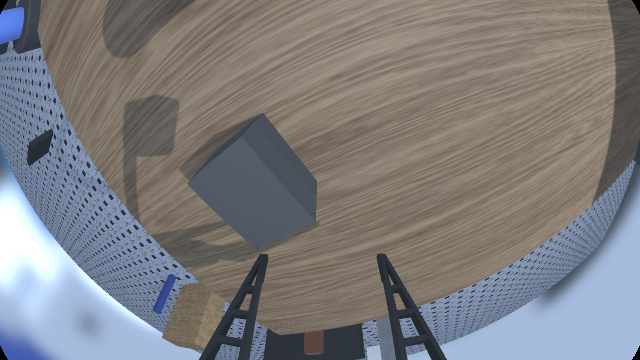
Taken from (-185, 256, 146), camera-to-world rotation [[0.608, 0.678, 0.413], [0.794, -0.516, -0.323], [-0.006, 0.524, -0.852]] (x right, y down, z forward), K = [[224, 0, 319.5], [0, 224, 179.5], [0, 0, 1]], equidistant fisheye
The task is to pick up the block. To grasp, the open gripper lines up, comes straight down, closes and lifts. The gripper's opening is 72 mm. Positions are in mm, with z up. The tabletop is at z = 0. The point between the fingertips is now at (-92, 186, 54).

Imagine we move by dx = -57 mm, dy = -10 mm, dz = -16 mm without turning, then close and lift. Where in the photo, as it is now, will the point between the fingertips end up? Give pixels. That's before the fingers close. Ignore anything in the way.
(253, 194)

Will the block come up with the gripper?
Yes
